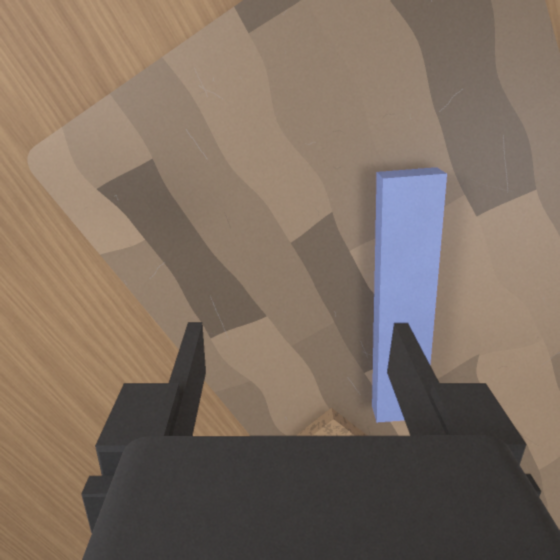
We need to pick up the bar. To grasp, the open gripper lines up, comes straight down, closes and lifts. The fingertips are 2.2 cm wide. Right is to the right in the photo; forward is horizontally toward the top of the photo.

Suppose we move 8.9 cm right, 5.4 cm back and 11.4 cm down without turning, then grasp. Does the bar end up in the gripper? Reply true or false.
true

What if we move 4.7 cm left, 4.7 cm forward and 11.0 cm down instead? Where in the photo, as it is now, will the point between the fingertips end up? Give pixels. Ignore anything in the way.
(202, 160)

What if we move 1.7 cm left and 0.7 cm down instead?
(252, 337)

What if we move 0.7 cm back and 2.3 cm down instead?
(294, 328)

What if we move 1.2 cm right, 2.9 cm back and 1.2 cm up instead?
(329, 427)

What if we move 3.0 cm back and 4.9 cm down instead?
(291, 341)

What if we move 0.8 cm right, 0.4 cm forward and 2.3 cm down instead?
(314, 306)

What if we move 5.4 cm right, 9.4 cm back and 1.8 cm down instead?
(400, 482)

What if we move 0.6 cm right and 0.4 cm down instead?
(313, 340)
